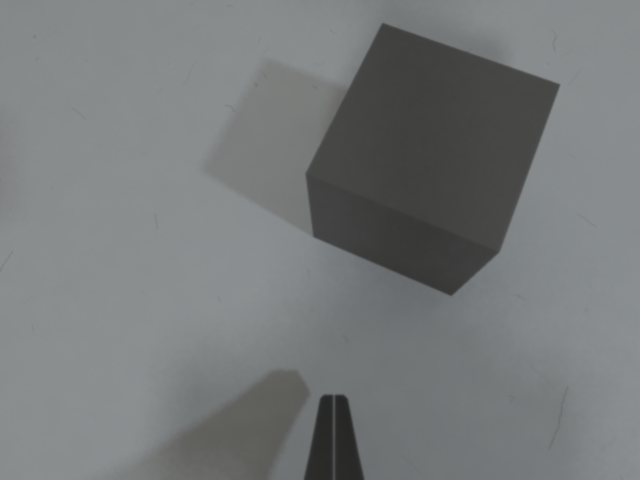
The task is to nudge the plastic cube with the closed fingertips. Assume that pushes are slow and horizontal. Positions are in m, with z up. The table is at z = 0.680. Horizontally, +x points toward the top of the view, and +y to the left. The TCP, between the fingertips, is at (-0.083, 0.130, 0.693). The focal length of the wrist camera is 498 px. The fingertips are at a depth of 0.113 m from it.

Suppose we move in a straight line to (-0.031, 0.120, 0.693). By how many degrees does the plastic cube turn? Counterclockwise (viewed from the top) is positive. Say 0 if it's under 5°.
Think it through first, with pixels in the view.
The push goes from (333, 401) to (372, 188).
In the view, it goes mostly up.
The center of mass is at (419, 171). Projected to the push's height, it's at (415, 183).
The push's line passes left of the center of mass.
Pushing up, left of the center of mass, turns it clockwise.
Answer: -20
